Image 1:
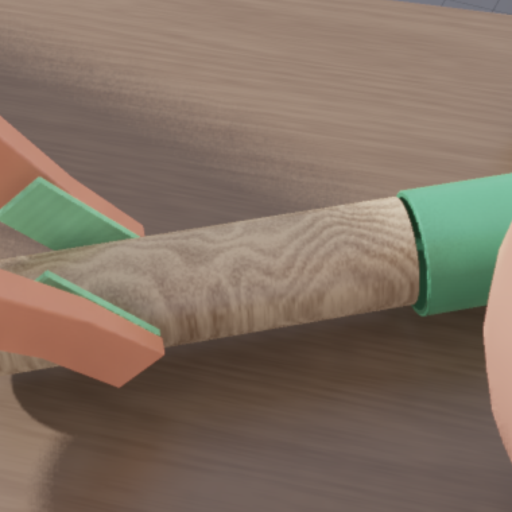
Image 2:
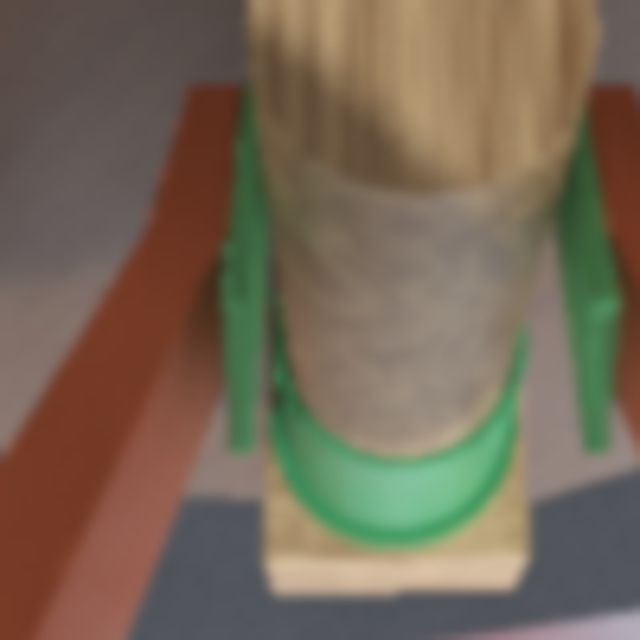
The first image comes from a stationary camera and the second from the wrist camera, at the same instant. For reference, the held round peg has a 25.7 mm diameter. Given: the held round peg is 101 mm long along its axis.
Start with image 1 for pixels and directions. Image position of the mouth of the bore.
(409, 253)

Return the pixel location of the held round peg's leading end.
(402, 250)

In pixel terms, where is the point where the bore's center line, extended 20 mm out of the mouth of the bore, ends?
(327, 267)

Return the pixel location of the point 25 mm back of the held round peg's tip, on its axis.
(299, 267)

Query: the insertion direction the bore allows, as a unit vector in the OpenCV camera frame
[0.98, -0.15, 0.14]

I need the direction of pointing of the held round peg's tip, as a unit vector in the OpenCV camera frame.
[0.98, -0.15, 0.14]

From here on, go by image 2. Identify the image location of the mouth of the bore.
(399, 338)

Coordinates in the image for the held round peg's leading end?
(400, 346)

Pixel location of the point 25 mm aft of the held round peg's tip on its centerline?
(404, 291)

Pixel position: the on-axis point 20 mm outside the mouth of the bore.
(402, 294)

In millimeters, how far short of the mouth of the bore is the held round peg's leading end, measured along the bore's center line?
1.8 mm

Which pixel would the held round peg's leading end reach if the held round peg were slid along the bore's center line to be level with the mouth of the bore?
(400, 350)

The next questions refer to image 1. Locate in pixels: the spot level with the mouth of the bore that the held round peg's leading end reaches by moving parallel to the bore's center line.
(410, 249)

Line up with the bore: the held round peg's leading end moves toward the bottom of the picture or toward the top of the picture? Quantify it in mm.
1.0 mm down

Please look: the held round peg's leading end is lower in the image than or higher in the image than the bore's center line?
Higher

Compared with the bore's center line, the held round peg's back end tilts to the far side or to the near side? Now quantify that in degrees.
0°

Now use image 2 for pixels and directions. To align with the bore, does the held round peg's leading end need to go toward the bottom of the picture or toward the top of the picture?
Up
